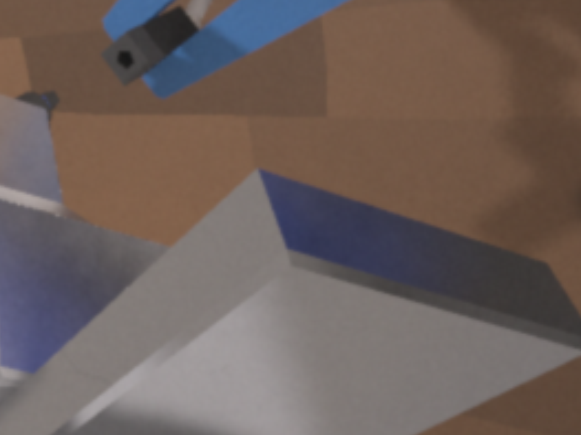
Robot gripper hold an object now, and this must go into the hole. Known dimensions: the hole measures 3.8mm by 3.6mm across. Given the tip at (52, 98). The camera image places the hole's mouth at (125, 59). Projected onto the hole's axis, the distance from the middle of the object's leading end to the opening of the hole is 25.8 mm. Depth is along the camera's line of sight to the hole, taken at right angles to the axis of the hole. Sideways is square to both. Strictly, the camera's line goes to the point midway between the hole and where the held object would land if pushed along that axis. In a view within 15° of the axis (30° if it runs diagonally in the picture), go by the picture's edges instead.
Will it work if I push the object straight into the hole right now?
No. Roll the object 11° clockwise, as seen from its back end. Then guide it straight in.
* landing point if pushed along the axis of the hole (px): (124, 59)
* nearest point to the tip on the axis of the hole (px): (52, 98)
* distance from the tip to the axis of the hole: 0 mm
